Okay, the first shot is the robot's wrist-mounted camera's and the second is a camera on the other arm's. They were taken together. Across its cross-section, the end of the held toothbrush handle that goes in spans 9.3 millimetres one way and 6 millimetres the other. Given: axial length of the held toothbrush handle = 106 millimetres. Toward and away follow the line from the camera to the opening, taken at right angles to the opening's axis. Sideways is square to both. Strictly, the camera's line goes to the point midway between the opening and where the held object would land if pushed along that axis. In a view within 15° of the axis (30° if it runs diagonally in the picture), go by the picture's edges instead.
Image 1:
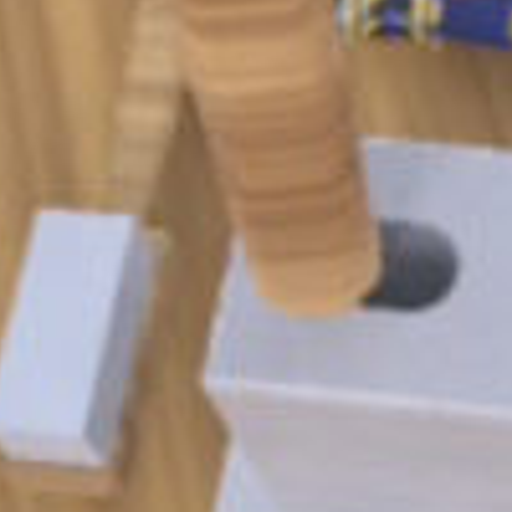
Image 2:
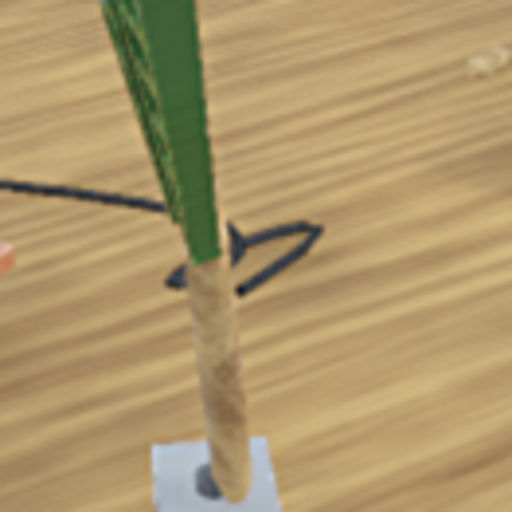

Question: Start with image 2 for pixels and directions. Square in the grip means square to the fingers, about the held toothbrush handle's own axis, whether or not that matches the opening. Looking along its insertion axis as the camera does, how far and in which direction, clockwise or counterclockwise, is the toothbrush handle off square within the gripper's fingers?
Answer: It's 5° counterclockwise off square in the fingers.
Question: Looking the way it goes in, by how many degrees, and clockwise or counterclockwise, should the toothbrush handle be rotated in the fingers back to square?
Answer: It should be rotated 5° clockwise back to square.
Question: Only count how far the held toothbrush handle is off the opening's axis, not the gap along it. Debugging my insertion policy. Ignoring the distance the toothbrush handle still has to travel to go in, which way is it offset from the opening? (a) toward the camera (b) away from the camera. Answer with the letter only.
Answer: a
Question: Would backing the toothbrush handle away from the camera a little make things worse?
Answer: No
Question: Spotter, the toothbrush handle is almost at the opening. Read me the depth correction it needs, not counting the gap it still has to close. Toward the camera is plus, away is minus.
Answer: -4.2 mm
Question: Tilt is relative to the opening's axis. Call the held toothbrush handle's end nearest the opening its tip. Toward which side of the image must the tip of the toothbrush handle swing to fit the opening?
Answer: Left
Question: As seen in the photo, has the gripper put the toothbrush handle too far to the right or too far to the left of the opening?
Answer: It has put it too far to the right.
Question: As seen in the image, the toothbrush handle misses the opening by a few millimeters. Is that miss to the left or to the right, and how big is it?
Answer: To the right, 3.4 mm
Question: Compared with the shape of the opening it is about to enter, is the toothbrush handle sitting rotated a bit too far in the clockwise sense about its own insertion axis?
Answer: No
